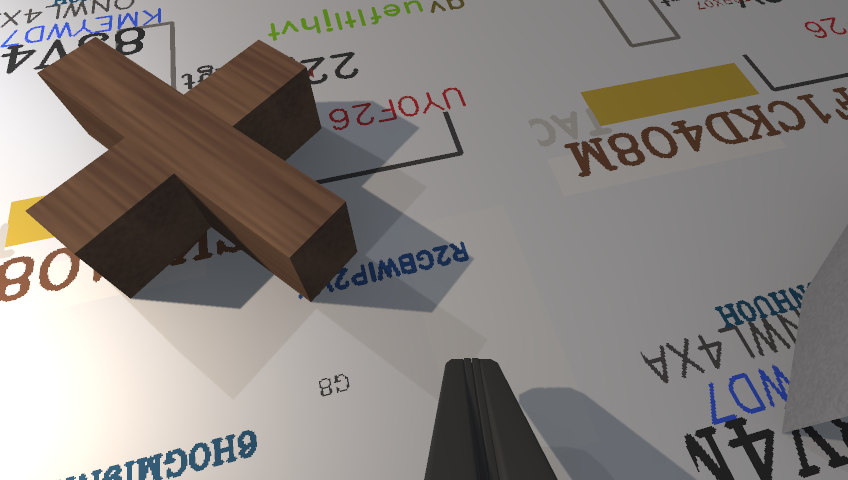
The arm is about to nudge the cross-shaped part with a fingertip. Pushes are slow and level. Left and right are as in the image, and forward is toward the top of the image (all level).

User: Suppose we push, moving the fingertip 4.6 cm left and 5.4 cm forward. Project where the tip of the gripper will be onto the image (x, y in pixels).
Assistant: (277, 151)

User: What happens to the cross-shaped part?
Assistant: It slides, and turns counterclockwise by about 15° (seen from above).

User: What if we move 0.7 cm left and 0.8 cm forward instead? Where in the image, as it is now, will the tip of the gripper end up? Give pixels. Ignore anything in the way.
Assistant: (436, 326)
